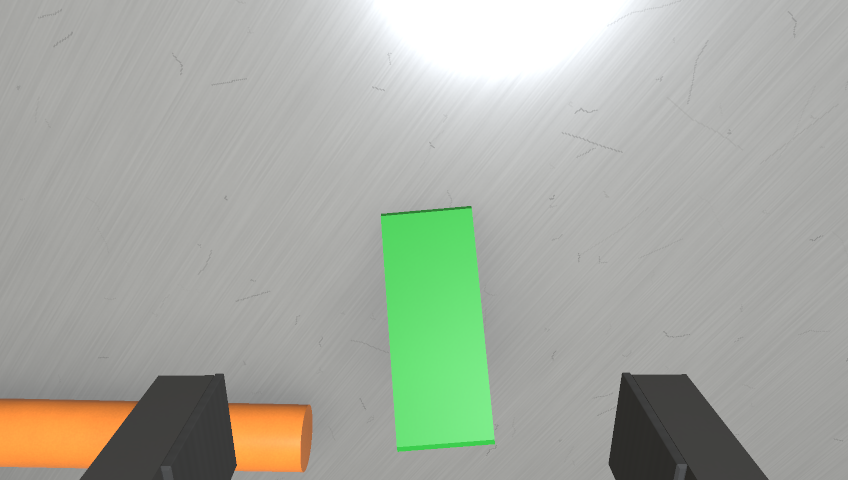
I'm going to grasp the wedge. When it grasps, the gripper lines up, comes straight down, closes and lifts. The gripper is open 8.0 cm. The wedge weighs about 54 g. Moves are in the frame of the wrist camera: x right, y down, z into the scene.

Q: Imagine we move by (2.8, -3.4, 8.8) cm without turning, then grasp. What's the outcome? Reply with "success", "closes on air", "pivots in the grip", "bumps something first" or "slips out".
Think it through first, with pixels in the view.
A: Open fingertips: (390, 249) and (608, 249)
Their height above the table: 1.1 cm
Way in: a finger hits the wedge at (388, 282).
Answer: bumps something first
